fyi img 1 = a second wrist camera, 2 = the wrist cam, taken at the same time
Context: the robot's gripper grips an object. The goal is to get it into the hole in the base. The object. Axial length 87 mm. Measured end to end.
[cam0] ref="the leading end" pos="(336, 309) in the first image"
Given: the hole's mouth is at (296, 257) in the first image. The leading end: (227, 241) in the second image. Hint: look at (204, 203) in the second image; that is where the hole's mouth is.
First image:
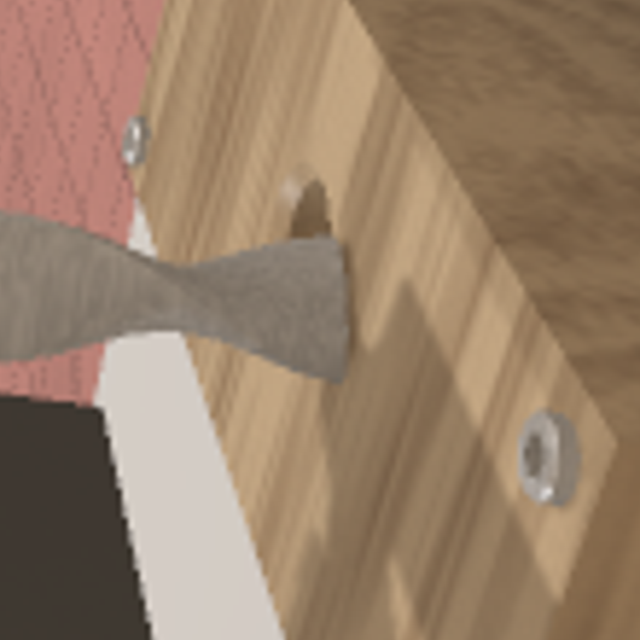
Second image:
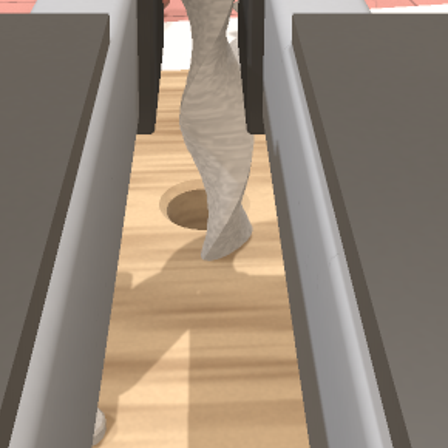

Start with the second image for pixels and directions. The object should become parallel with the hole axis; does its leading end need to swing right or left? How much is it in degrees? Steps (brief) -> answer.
Leading end at (227, 241)
30 mm back along its center line: (213, 86)
If it were straight, that would be at (228, 85)
The difference has a component of 15.3 px left
At about 6.01 px/mm, that's 15.3 / 6.01 = 2.5 mm
Its tail end leans asin(2.5 / 30) = 5° that way, so its leading end points right
So: 5° left
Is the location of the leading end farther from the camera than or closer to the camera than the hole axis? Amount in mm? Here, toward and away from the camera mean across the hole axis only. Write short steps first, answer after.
The second image: leading end at (227, 241), hole at (204, 203)
The first image: leading end at (336, 309), hole at (296, 257)
Let g be the gap along the axis, d the offset away from the second image's camera, and s the offset to the right in the second image
s ≈ 4.1 mm
In the second image it looks -6.5 mm out along the axis: 0.84 g + 0.54 d - 0.01 s = -6.5
In the first image it looks 3.8 mm across the axis (down is positive): -0.56 d - 0.83 s = 3.8
Solving: g = 0.6 mm, d = -12.9 mm
So: 12.9 mm closer
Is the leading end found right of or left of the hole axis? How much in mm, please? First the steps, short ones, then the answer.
Leading end at (227, 241), hole at (204, 203)
Gap along the axis ≈ 0.6 mm
Pushed straight in, it lands at (227, 244)
Its miss has a component of 22.6 px right
Scale that way ≈ 5.47 px/mm
Offset = 22.6 / 5.47 = 4.1 mm
So: 4.1 mm right
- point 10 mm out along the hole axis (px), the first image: (189, 241)
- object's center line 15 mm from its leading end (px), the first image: (160, 297)
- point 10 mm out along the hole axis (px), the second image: (204, 156)
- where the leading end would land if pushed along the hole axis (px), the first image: (343, 310)
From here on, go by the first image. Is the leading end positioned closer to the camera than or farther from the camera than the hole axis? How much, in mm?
12.9 mm closer
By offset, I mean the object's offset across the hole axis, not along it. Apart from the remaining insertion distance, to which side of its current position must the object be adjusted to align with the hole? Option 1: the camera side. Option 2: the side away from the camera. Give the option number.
2
